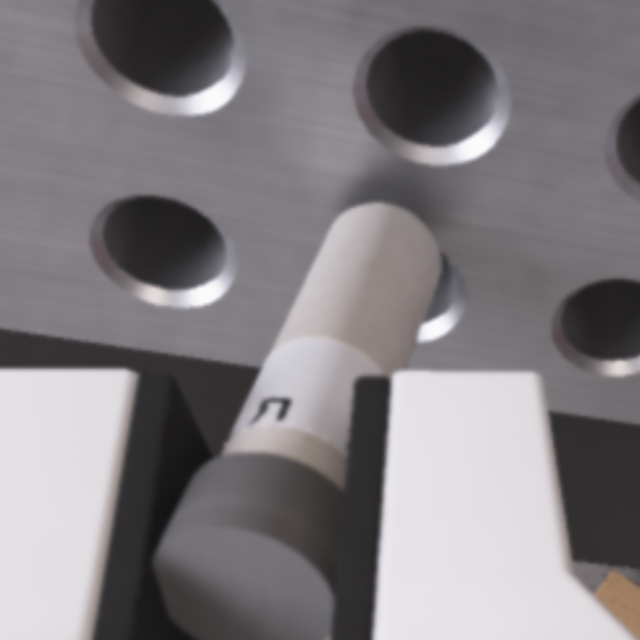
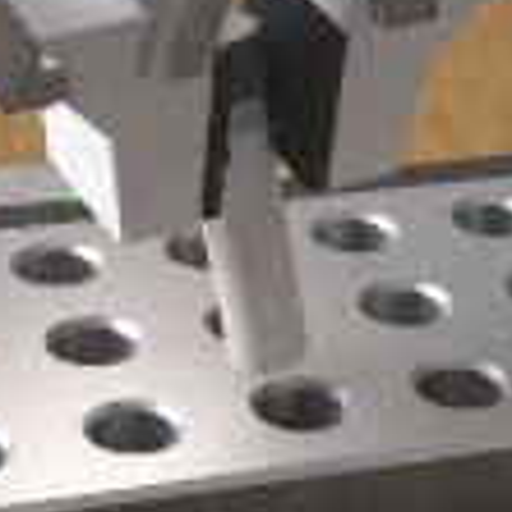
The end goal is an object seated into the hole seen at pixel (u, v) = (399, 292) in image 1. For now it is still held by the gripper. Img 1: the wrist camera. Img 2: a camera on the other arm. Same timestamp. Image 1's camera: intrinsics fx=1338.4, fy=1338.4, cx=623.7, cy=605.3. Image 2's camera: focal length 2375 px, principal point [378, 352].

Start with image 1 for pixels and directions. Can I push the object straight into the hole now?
Not yet. Swing the object's back end 10° right and 8° to the far side, pivoting on its tip. Move the object 0.1 cm right and 0.6 cm to the far side. Then guide it straight in.
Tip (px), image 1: [387, 250]
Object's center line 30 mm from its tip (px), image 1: [283, 500]
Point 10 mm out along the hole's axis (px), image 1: [393, 378]
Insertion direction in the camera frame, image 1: [-0.05, -0.82, 0.58]
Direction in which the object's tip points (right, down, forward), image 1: [0.09, -0.70, 0.70]
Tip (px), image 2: [270, 357]
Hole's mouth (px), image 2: [301, 404]
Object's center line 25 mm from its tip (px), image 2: [230, 151]
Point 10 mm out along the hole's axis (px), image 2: [305, 325]
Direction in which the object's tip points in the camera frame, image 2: [0.15, 0.88, 0.45]
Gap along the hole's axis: 0.3 cm
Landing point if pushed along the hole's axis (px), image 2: [269, 377]
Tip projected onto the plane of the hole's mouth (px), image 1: [388, 228]
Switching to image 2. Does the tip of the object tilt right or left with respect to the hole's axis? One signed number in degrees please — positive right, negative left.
12
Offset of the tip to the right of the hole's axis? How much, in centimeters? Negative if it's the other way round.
-0.4
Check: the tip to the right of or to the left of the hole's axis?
Left
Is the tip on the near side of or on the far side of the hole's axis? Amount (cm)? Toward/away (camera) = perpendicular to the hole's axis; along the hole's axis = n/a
Far side, 0.5 cm
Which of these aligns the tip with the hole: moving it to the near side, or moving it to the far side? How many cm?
Near side, 0.5 cm
